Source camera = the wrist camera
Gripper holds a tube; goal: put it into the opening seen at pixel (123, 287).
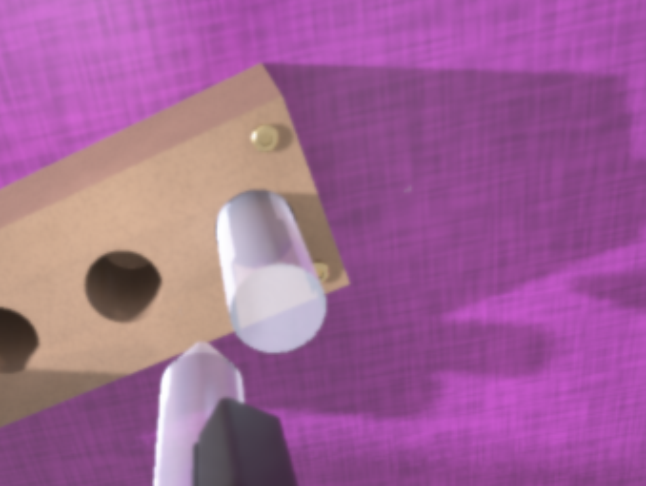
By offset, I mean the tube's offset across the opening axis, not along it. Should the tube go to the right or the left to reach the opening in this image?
The left
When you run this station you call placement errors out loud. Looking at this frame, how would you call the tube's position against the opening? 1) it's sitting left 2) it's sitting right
2
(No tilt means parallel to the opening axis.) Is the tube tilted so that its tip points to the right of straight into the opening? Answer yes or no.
yes
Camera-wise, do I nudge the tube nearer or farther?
nearer
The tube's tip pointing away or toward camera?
toward
